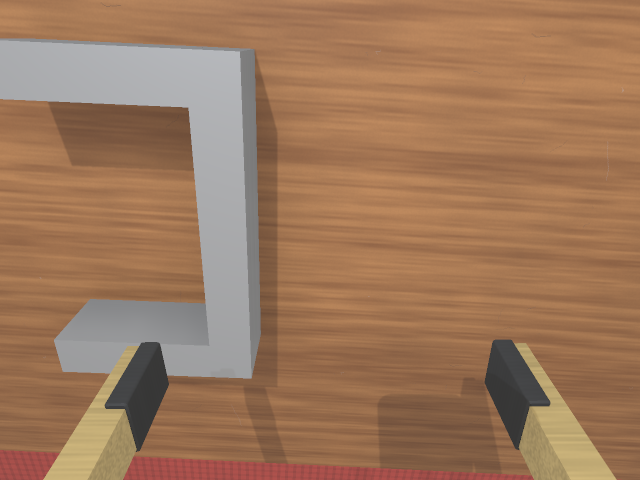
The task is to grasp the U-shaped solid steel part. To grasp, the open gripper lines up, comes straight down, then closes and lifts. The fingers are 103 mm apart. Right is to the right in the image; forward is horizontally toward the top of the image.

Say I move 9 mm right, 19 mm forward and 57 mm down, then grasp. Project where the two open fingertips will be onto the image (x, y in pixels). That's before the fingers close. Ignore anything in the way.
[224, 234] and [469, 232]

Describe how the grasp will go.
A finger hits the U-shaped solid steel part on the way in.

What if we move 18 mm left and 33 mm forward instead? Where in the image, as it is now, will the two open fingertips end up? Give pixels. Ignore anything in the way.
[84, 273] and [444, 269]

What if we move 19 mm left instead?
[107, 363] and [429, 361]

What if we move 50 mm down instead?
[204, 282] and [446, 280]

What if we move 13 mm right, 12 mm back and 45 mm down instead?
[235, 312] and [476, 310]
